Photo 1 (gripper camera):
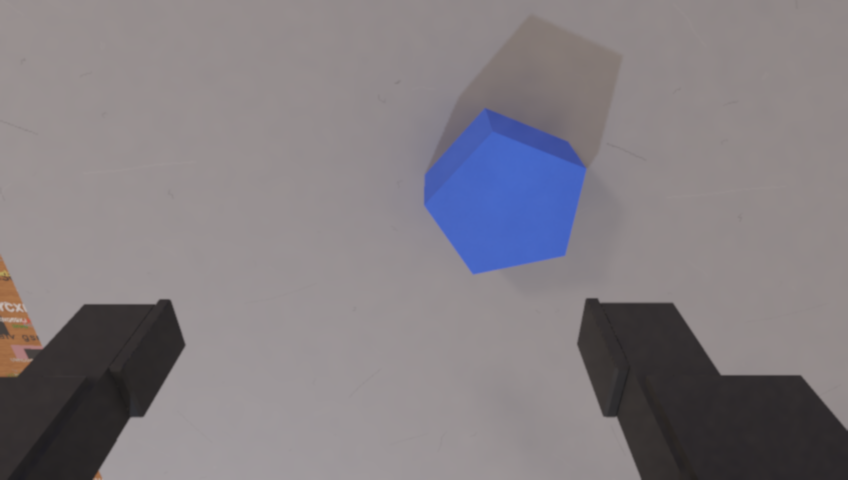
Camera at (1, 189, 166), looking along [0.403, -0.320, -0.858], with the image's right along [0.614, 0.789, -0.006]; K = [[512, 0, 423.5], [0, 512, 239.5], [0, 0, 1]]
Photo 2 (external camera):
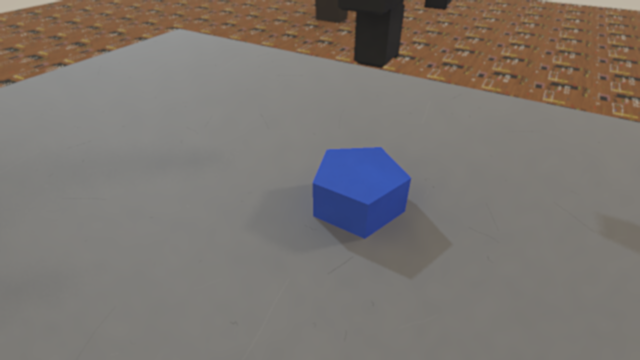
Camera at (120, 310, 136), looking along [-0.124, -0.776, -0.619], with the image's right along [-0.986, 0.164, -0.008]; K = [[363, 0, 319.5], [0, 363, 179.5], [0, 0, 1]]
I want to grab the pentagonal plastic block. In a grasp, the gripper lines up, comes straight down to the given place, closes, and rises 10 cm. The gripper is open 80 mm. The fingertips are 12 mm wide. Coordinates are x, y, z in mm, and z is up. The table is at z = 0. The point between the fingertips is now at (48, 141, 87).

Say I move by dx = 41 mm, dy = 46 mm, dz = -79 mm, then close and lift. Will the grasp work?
No
